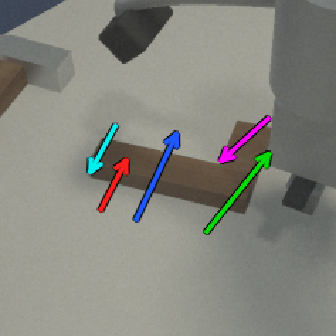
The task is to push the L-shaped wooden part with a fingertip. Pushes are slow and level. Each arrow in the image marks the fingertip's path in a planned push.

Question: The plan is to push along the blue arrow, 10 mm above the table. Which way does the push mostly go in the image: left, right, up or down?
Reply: up

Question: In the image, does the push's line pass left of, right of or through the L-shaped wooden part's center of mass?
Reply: Left of it

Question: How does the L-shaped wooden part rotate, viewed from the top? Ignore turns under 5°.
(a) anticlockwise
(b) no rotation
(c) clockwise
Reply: c
